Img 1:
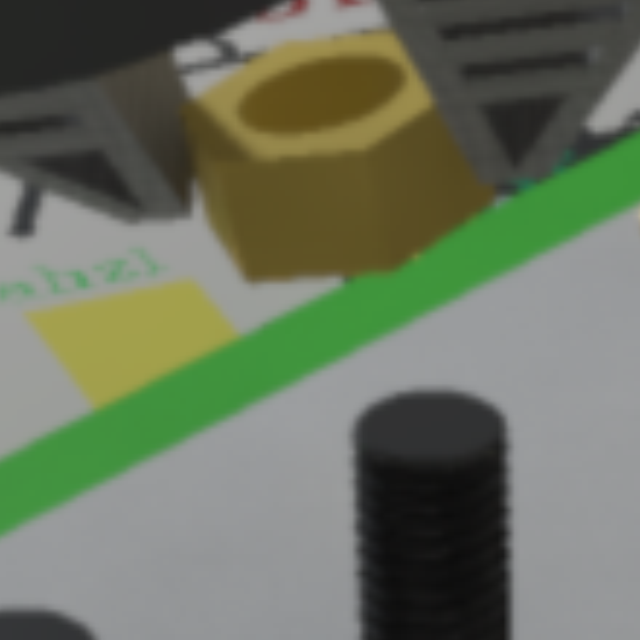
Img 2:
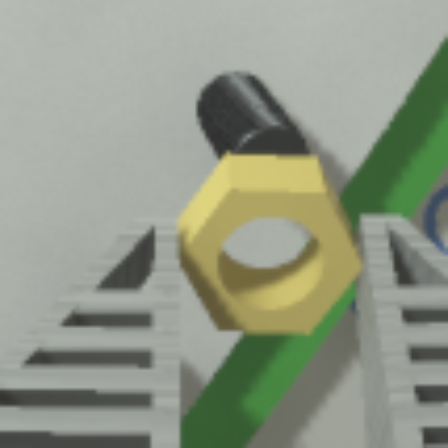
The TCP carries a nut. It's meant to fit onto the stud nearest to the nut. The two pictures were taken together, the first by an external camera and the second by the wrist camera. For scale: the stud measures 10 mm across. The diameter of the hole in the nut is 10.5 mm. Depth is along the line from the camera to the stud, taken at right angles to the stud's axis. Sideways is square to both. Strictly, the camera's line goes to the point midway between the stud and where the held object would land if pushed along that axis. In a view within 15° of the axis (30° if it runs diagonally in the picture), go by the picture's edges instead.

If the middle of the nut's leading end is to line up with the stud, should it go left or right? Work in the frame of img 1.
right

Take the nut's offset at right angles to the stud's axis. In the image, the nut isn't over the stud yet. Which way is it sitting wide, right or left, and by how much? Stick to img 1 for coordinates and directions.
Left, 4.3 mm

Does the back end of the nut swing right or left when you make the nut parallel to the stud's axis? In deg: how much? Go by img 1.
11° right

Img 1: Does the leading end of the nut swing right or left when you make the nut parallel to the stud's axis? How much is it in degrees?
11° left

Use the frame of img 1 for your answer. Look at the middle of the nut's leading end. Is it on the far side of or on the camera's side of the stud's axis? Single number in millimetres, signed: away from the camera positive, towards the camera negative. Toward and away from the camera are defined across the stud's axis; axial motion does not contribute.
+0.5
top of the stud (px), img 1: [429, 423]
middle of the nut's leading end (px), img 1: [352, 217]
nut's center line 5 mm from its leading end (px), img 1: [334, 145]
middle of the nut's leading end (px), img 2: [265, 224]
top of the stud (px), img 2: [271, 165]
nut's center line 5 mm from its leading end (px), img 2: [268, 247]
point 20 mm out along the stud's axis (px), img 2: [320, 241]
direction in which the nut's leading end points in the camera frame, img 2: [0.00, -0.28, 0.96]
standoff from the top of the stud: 14.3 mm
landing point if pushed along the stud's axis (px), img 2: [234, 171]
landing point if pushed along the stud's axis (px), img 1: [359, 421]
